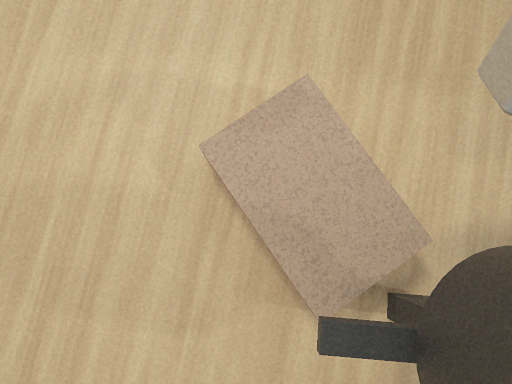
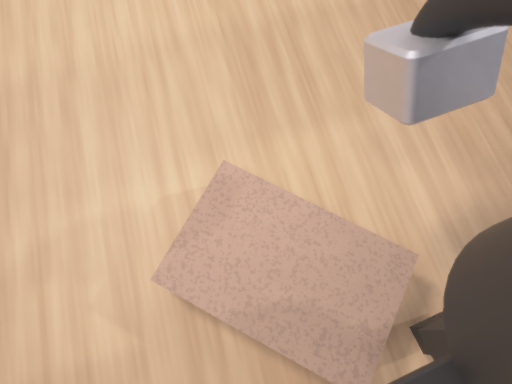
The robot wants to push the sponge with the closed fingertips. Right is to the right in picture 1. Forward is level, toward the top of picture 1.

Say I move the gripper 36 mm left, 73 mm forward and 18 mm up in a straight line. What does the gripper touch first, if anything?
The sponge
